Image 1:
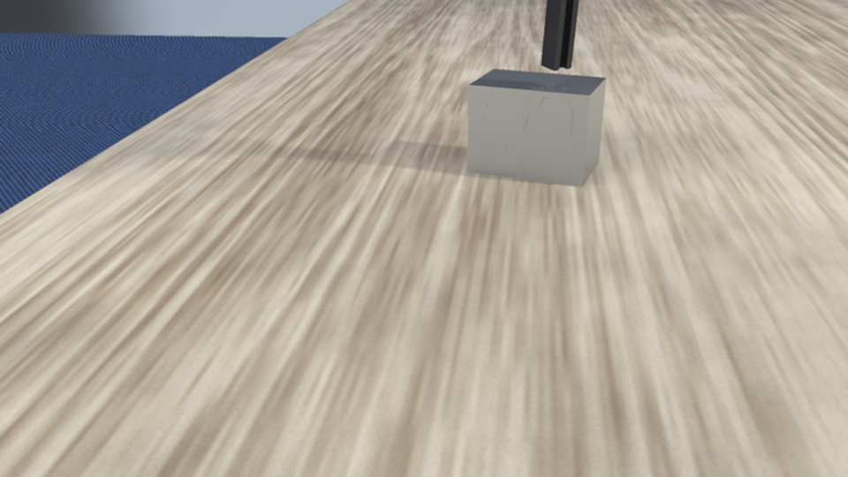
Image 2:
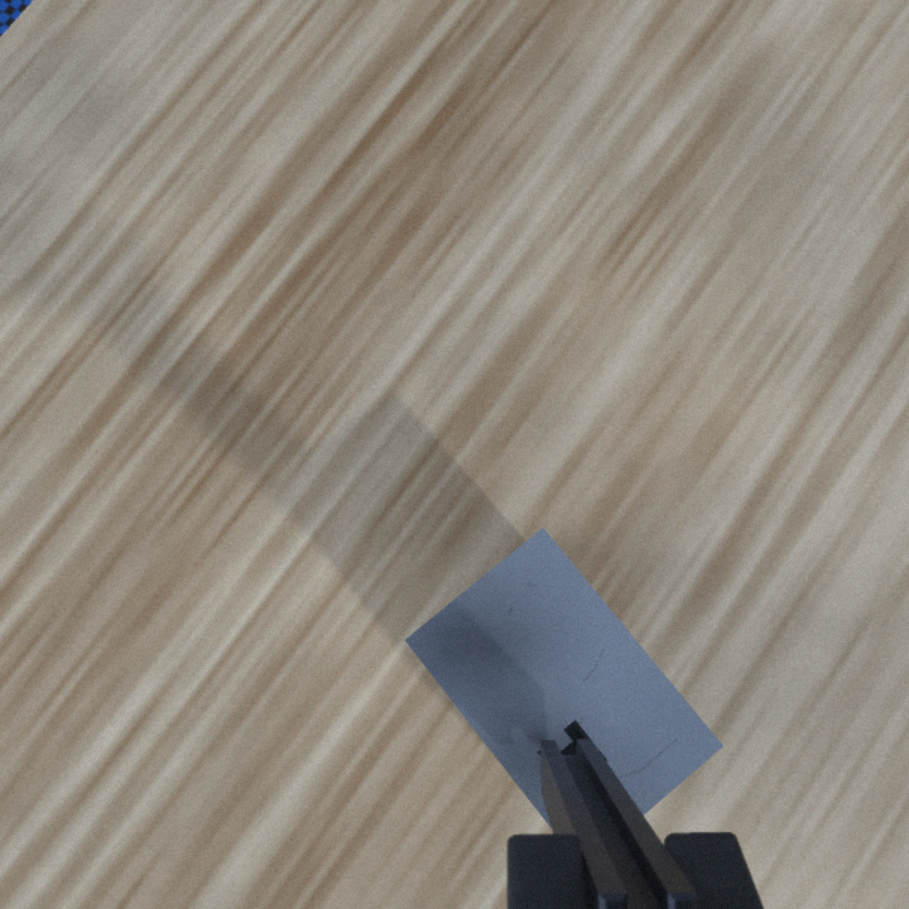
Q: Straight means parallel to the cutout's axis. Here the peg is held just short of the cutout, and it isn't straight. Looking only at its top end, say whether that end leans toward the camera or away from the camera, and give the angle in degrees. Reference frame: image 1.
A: Toward the camera, 3°
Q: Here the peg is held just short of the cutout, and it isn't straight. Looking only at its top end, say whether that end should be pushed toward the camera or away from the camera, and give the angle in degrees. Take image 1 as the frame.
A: Away from the camera, 3°
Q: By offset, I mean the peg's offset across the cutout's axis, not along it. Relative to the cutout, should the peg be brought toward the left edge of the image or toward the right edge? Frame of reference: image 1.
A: It should be brought toward the right edge.
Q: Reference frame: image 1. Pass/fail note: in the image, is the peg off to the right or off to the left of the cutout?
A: Off to the left
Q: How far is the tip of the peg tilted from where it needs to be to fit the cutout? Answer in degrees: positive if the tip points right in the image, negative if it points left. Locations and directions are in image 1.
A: -2°
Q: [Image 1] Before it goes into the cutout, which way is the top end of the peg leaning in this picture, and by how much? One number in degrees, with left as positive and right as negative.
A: -2°
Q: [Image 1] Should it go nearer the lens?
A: No
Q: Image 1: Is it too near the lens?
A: Yes
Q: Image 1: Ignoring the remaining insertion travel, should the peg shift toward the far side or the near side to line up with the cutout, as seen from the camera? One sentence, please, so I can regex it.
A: It should shift toward the far side.
